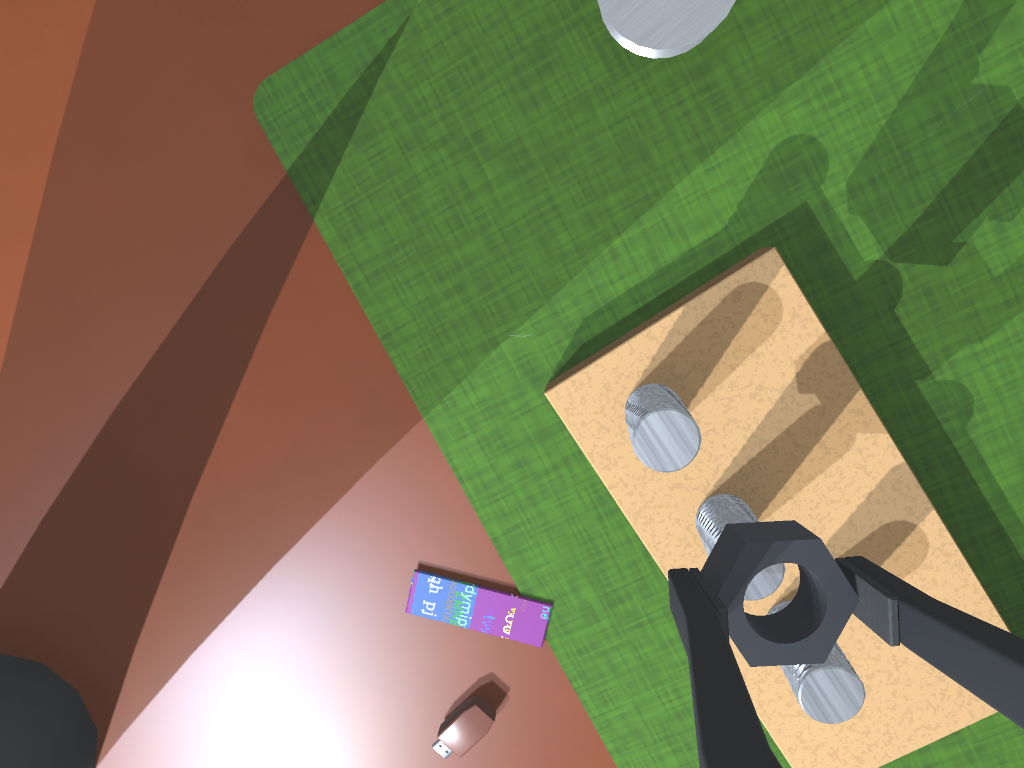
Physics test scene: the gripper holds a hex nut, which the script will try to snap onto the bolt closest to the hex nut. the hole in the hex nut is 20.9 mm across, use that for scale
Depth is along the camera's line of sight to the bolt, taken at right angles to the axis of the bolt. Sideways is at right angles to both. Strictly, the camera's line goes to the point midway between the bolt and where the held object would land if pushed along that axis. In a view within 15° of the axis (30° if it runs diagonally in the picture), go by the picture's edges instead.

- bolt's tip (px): [751, 571]
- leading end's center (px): [761, 578]
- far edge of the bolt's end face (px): [765, 596]
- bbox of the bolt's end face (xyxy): [719, 542, 782, 599]
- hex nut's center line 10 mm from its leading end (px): [775, 592]
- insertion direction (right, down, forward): [0.10, -0.17, 0.98]
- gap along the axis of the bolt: 13.1 mm
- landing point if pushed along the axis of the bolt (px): [750, 558]
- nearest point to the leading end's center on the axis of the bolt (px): [762, 592]

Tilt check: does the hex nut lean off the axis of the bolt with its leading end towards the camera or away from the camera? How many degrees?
2° away

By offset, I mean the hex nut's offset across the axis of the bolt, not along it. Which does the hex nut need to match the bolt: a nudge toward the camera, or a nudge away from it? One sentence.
It needs a nudge away from the camera.

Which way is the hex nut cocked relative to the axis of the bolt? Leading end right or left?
left

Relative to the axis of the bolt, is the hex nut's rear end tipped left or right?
right
